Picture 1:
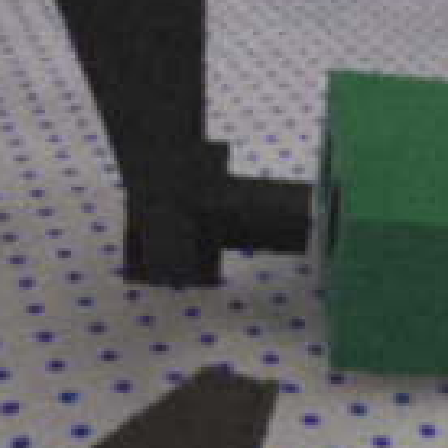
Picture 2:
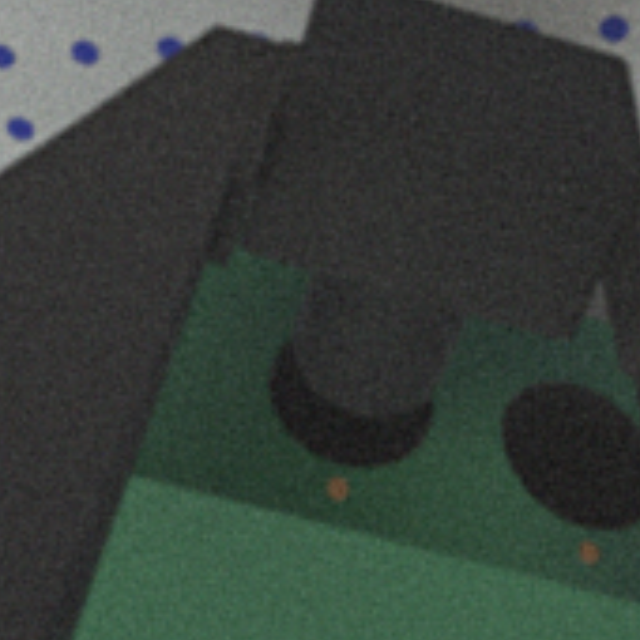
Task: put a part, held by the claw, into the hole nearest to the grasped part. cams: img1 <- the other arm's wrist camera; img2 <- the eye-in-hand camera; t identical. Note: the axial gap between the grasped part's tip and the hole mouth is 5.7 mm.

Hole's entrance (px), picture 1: (333, 218)
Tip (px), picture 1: (308, 218)
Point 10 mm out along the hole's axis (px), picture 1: (290, 215)
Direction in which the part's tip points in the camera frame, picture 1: [0.98, 0.08, 0.17]
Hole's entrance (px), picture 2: (352, 391)
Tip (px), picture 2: (366, 352)
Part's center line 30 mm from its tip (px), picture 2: (446, 144)
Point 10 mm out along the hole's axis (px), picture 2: (375, 328)
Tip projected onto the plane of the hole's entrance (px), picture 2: (353, 387)
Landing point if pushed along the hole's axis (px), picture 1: (332, 220)
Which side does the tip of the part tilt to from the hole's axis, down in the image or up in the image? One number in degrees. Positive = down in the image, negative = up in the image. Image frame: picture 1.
0
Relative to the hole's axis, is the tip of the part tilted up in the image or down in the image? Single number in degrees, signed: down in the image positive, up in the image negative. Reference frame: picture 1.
0
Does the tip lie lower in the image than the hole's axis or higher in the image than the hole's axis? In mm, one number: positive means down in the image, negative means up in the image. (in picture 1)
0
